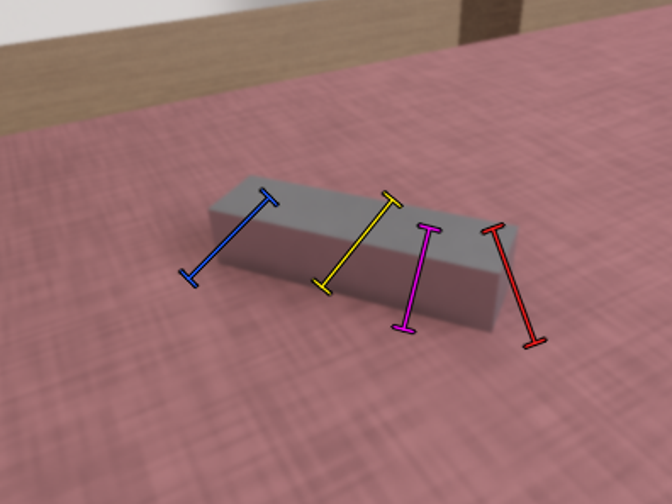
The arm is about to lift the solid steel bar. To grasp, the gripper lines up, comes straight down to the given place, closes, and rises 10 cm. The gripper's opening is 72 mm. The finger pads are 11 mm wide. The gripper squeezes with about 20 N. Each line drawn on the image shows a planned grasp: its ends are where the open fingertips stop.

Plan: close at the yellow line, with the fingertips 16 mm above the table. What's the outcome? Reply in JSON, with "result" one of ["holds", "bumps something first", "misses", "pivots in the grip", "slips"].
{"result": "holds"}
